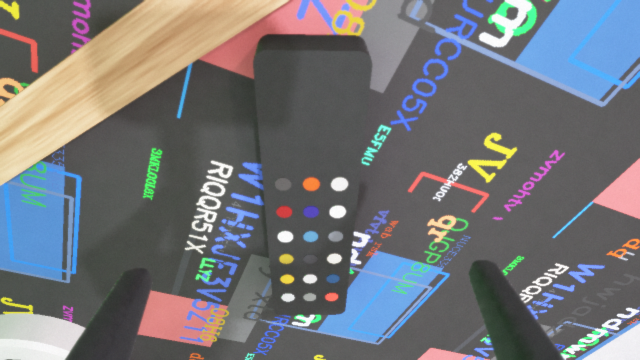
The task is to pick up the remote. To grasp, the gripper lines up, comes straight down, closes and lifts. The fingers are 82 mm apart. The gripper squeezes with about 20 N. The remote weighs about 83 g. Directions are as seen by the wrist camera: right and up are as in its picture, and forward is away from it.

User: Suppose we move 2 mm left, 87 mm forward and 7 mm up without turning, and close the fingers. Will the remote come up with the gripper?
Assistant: Yes.

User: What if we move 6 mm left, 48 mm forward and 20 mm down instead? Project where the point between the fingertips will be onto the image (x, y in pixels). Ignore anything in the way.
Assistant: [299, 294]
